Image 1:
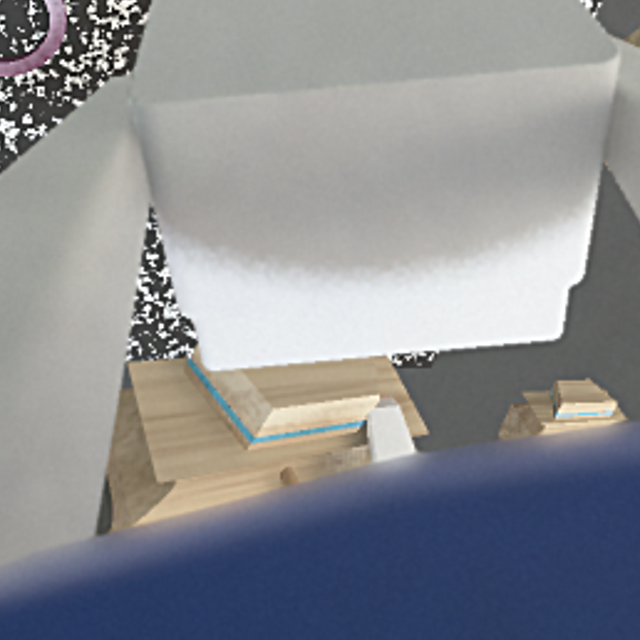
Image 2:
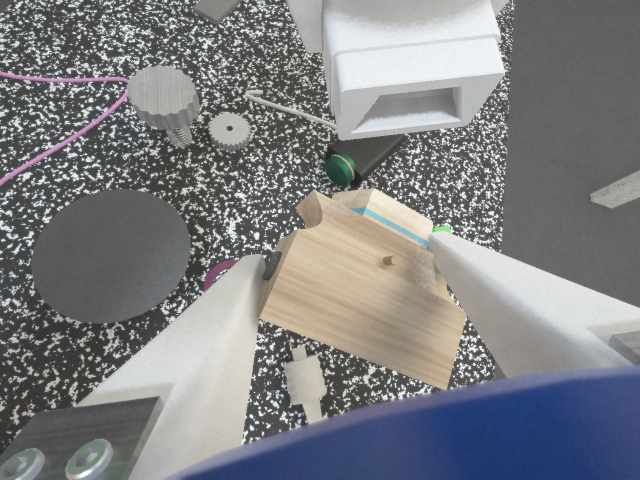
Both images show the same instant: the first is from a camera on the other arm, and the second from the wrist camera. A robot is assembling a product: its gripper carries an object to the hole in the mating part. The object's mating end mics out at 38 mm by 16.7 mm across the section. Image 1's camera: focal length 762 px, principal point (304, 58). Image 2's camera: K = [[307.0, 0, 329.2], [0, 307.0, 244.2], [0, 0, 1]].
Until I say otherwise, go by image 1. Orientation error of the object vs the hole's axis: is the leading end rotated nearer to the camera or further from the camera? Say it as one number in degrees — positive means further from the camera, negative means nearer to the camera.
+3
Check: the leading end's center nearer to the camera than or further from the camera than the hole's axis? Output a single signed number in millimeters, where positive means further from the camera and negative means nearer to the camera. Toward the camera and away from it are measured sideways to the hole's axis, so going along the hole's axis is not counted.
+9
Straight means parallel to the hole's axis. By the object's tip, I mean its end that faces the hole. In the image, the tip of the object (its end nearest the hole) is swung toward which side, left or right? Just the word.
right
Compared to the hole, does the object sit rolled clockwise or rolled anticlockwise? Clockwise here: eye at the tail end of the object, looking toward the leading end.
clockwise
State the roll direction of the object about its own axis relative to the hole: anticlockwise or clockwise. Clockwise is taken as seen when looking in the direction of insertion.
clockwise
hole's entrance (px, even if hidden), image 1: (371, 280)
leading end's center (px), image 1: (311, 362)
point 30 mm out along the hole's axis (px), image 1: (376, 402)
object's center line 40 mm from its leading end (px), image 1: (230, 486)
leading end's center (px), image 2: (391, 210)
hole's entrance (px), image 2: (412, 110)
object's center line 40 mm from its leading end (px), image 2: (350, 323)
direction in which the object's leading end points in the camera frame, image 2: [0.37, -0.90, 0.24]
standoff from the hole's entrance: 31 mm
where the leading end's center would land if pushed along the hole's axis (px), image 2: (377, 131)
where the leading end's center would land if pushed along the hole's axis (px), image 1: (298, 240)
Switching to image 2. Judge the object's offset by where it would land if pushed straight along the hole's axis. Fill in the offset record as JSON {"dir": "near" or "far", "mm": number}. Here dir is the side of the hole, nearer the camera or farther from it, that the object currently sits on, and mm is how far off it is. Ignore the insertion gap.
{"dir": "far", "mm": 6}
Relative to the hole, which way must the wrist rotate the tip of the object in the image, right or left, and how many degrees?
Left, 27 degrees
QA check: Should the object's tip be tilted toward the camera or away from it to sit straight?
The tip should be tilted 12° toward the camera.
